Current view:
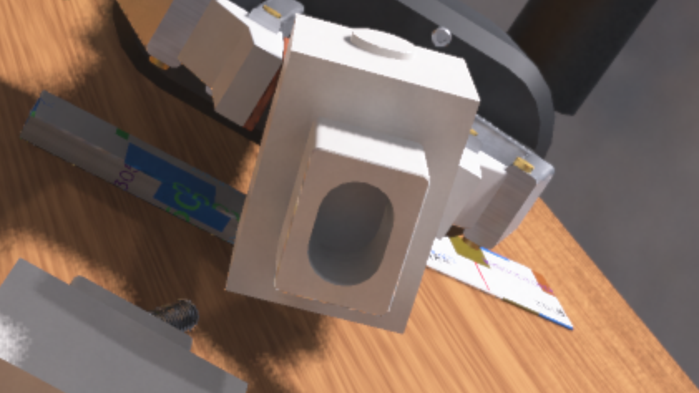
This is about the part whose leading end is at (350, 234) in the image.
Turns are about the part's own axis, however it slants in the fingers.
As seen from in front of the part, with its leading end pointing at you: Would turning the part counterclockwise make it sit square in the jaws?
no
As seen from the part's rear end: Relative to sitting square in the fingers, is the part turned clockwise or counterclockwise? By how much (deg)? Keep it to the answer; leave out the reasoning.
16 degrees clockwise
